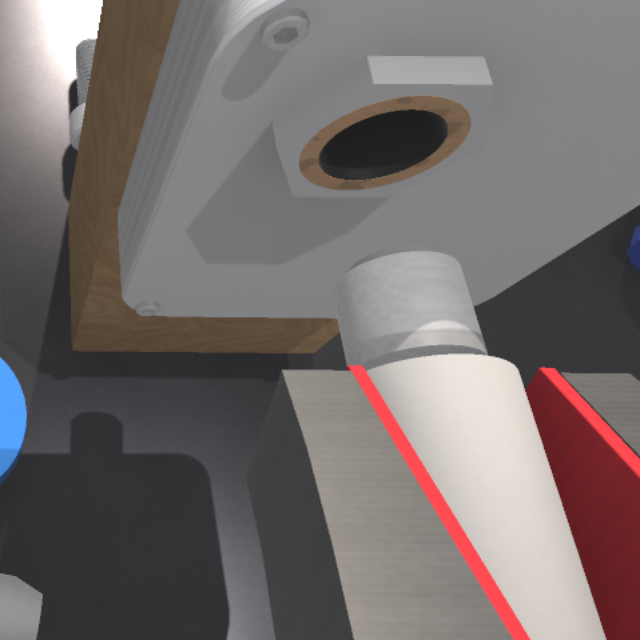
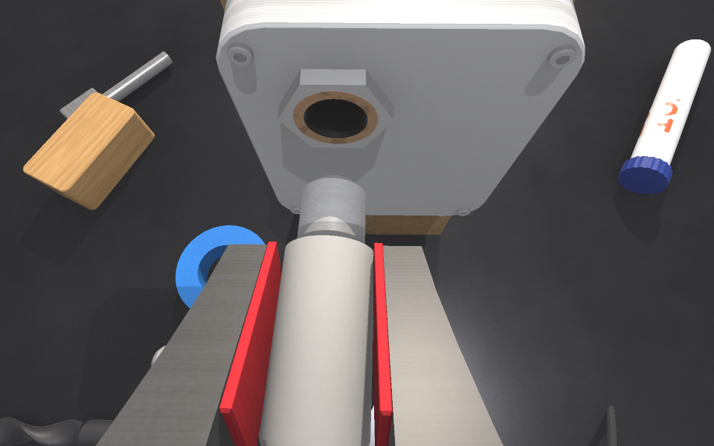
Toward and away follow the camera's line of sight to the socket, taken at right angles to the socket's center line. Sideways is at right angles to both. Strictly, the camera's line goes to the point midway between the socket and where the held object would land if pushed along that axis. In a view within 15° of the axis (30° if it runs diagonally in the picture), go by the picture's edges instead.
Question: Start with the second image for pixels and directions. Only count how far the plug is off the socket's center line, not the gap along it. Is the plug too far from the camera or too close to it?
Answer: Too far from the camera, by 3.2 mm.
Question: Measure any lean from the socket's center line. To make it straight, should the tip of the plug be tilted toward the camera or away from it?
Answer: The tip should be tilted 5° toward the camera.
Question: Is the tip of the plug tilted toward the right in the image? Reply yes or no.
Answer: yes
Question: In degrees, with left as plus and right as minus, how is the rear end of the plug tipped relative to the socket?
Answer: +2°
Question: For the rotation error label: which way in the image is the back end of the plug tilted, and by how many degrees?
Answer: Left, 2°
